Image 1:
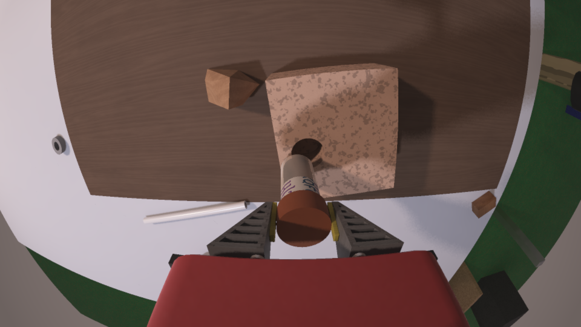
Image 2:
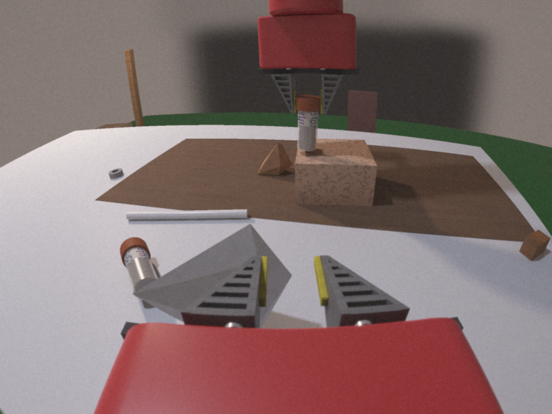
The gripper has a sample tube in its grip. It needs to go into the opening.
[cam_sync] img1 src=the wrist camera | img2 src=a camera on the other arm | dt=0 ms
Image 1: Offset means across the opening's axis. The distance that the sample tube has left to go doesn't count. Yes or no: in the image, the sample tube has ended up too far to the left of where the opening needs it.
Yes
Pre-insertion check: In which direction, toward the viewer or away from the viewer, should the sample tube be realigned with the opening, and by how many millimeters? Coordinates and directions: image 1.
Toward the viewer, 6.9 mm
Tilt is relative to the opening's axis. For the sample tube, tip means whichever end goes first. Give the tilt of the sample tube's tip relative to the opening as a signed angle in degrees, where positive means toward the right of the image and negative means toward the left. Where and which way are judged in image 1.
-2.0°
